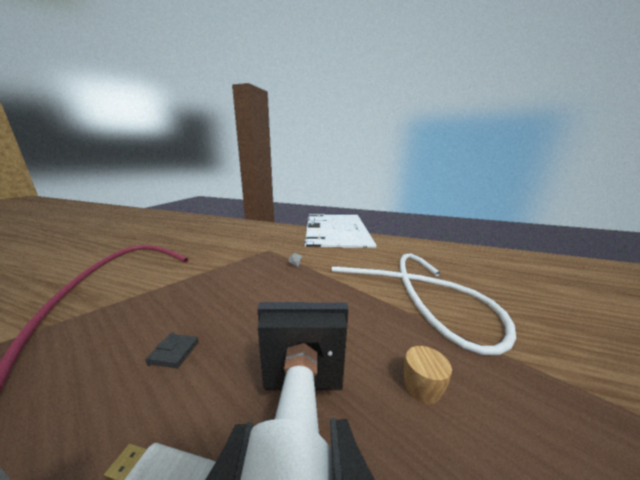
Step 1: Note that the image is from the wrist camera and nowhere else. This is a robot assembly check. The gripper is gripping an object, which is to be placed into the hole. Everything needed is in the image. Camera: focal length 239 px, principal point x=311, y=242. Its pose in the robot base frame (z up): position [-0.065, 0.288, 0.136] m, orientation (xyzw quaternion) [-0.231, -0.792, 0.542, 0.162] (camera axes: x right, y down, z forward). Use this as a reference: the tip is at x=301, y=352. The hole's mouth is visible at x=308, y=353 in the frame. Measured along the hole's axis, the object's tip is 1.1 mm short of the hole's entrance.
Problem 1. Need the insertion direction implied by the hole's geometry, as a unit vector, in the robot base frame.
[-0.54, -0.84, 0.00]

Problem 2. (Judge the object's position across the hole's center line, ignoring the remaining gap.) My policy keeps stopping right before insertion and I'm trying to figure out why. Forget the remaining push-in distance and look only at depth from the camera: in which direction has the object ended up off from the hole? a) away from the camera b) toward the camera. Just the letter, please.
b

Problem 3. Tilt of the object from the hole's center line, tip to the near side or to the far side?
near side

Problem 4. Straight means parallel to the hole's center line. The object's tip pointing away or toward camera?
toward
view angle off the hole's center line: 46.0 degrees
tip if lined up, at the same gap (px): x=308, y=354
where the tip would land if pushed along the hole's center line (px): x=301, y=351
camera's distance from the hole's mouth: 13.2 cm

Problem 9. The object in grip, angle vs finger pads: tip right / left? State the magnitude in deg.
right, 3.3 degrees

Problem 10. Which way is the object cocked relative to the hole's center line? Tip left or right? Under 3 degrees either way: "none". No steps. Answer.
none
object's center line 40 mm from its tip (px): x=293, y=455

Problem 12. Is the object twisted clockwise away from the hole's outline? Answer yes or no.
No

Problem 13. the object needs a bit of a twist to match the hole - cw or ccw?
cw

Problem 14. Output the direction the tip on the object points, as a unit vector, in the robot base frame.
[-0.56, -0.81, 0.14]
